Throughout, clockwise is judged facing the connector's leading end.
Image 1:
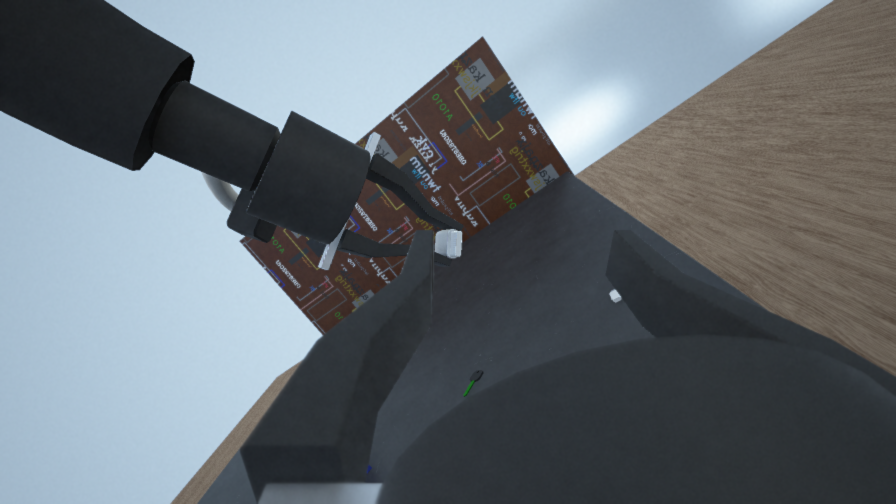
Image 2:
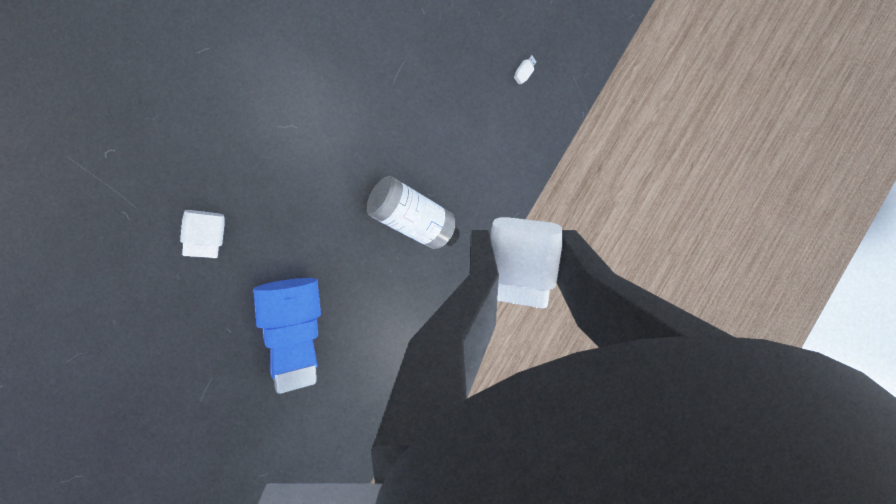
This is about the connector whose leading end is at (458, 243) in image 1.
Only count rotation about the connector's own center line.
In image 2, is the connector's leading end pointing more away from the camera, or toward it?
away
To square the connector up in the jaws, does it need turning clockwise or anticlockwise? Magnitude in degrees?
clockwise, 17°
